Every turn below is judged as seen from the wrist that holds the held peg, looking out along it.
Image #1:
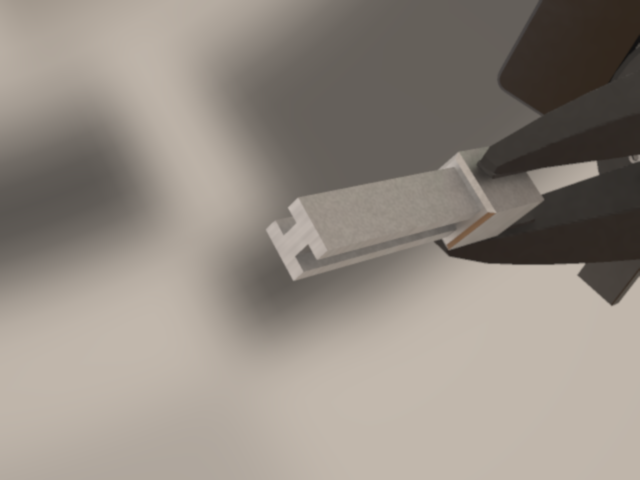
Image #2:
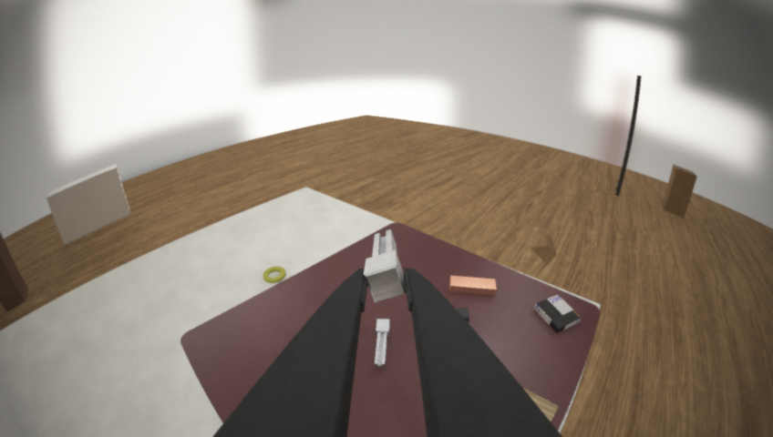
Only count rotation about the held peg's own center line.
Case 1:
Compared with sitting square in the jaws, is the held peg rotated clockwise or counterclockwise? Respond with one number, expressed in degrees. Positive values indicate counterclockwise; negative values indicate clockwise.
+18
